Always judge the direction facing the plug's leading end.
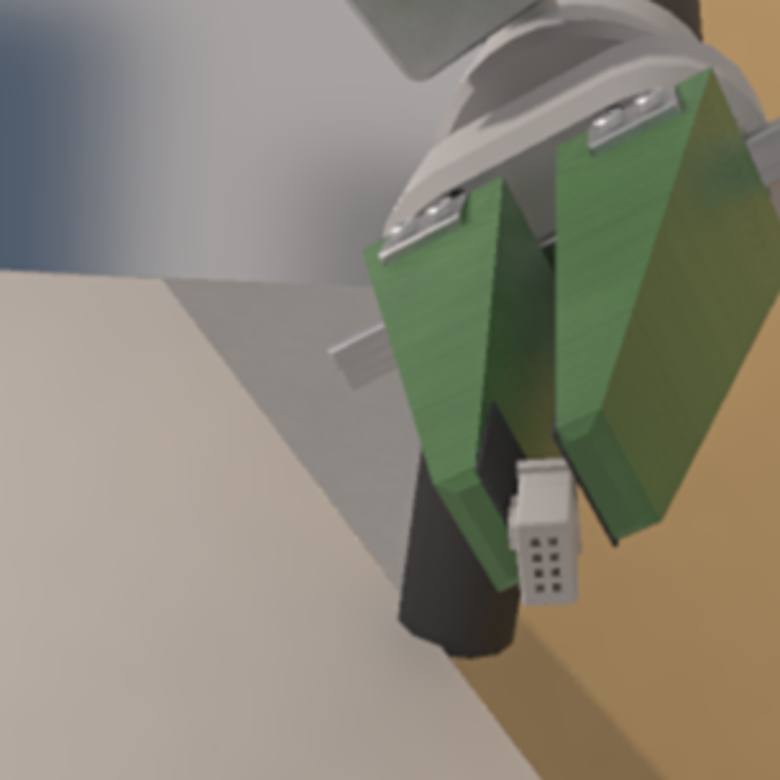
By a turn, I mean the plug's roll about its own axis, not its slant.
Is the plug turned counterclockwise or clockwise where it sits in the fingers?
Clockwise
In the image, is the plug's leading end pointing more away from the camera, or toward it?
Toward
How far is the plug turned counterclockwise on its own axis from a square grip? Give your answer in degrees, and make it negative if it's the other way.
-23
